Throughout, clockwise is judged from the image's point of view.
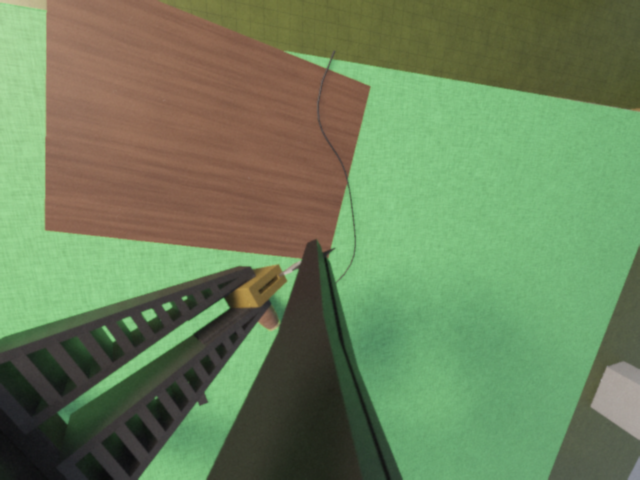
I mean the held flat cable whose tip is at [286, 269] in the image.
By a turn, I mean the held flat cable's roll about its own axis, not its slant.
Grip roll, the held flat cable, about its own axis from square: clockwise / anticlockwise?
Clockwise

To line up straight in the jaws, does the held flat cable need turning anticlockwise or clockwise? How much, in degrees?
Anticlockwise, 16°
